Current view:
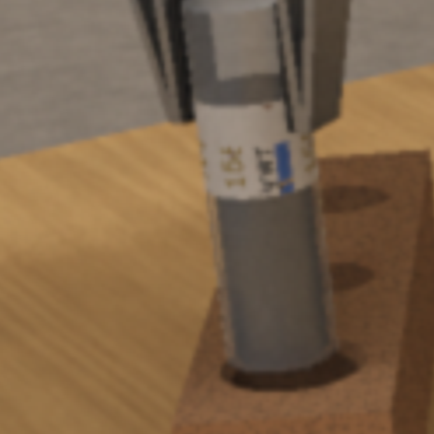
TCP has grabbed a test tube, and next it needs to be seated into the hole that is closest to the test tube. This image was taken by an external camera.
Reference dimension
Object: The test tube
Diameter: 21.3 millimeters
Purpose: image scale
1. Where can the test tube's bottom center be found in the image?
[283, 355]
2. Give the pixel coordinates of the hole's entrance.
[293, 364]
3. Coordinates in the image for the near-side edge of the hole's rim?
[296, 387]
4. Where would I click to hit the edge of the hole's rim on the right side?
[357, 357]
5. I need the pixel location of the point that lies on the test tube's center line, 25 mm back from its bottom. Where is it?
[268, 232]
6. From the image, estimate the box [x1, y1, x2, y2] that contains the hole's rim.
[230, 341, 357, 388]
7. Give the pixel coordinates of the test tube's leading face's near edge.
[285, 373]
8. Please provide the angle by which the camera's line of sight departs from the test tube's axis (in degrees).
70
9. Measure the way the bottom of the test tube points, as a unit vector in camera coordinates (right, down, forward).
[0.08, 0.94, 0.34]
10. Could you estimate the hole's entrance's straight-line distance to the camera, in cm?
59.7 cm
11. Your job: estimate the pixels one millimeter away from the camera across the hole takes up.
1.9
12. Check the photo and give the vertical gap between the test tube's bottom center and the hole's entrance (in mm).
2
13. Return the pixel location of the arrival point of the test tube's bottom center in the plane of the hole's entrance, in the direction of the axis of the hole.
[284, 363]
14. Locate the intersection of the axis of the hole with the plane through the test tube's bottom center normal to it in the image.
[293, 356]
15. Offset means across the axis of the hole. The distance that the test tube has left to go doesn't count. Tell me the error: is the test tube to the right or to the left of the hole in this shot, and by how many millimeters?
To the left, 2 millimeters
